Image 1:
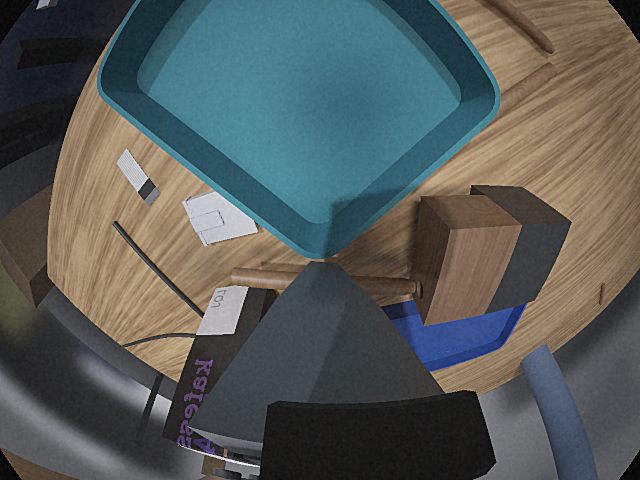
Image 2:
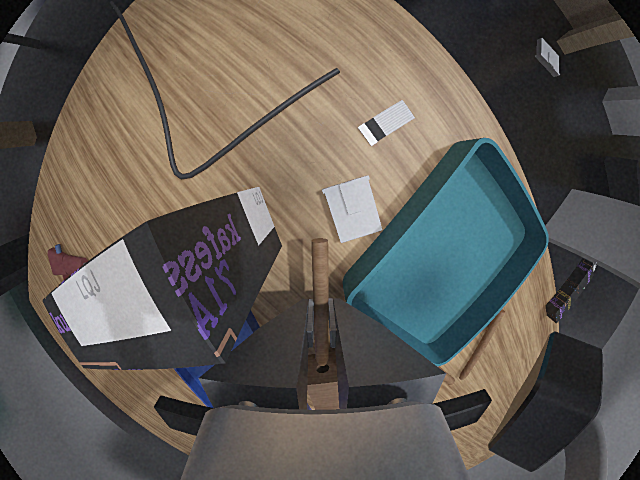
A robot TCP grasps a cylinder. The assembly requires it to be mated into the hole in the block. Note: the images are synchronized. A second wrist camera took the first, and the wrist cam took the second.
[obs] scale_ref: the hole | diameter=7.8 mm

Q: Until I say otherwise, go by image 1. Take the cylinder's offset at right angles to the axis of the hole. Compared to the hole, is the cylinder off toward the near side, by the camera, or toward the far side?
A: Toward the far side, 1 mm.
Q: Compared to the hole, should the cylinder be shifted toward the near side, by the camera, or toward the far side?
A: Toward the near side, 1 mm.
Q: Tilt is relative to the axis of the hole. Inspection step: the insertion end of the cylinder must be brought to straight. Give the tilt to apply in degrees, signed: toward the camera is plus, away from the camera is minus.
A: 7°
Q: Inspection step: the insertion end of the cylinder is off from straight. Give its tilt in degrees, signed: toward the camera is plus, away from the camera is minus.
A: -7°
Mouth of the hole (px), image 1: (419,290)
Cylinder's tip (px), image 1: (413,286)
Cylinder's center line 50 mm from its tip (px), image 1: (294,281)
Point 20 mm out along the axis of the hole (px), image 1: (374,295)
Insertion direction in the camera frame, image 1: [1.00, -0.08, -0.06]
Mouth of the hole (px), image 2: (322,368)
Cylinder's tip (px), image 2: (322,363)
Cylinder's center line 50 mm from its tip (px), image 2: (320,289)
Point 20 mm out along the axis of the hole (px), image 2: (316,344)
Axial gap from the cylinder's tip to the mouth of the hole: 2 mm
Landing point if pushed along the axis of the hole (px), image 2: (322,365)
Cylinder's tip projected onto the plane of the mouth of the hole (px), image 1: (418,286)
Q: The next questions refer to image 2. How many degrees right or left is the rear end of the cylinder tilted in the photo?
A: 10° right.
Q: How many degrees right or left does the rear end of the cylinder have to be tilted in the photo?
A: 10° left.
